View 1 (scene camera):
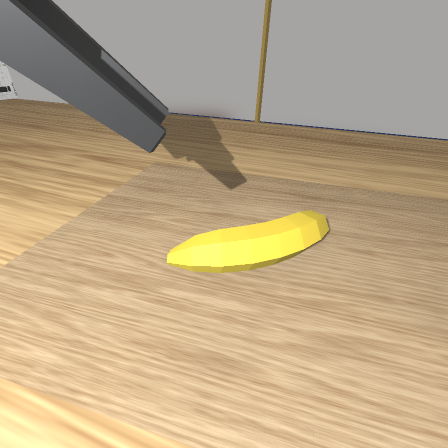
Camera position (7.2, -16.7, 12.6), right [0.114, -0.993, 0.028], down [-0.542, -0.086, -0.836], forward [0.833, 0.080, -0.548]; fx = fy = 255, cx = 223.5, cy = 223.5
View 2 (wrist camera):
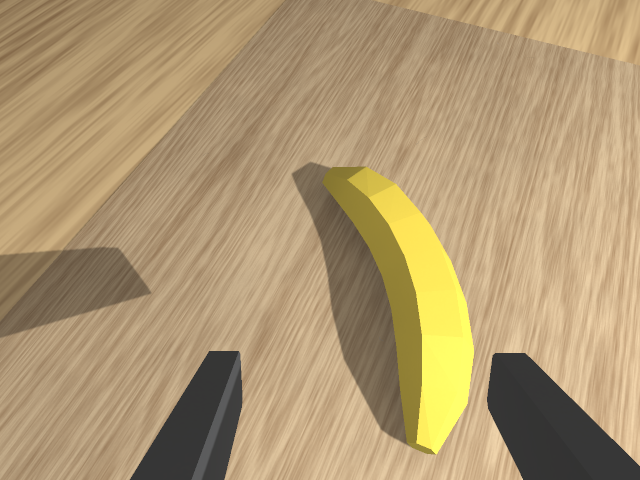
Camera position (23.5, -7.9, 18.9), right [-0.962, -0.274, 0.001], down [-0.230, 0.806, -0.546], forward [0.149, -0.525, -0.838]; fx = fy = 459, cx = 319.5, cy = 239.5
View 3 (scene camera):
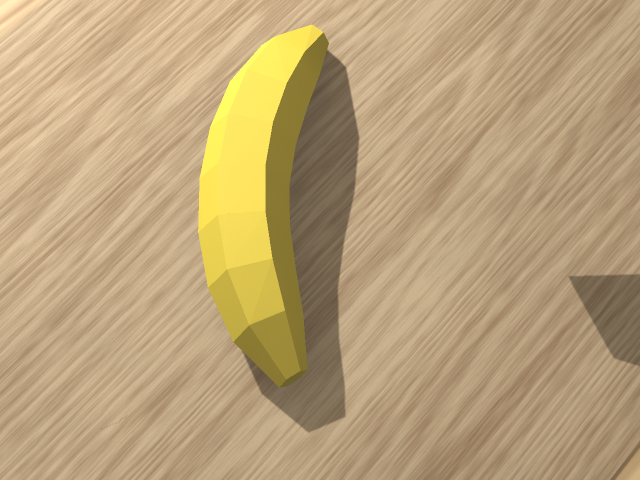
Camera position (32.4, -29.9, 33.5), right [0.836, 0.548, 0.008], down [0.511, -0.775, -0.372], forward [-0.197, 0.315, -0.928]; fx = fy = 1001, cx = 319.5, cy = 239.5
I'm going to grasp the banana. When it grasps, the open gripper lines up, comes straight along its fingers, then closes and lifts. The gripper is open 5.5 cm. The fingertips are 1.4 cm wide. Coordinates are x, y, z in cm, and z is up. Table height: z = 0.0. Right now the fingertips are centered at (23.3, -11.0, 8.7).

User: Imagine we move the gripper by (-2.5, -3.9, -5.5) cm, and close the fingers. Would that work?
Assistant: No.

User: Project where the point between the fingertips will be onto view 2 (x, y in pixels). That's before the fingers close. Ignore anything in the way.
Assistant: (445, 337)

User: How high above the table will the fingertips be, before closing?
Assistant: 3.2 cm
